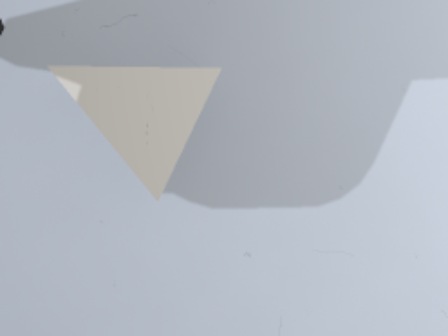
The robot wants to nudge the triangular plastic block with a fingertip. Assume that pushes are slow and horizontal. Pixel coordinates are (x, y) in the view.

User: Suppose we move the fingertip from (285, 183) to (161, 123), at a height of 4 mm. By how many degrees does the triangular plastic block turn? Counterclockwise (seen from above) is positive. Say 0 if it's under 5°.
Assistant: 0
